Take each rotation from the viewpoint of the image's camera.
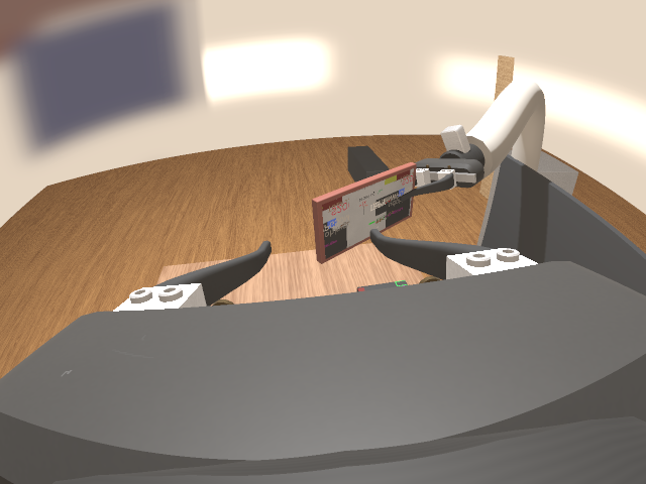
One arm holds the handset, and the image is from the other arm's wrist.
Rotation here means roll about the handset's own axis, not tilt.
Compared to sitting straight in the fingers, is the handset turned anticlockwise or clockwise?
clockwise
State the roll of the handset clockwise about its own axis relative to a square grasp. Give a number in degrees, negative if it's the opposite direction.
15.6
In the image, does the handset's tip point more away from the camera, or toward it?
toward
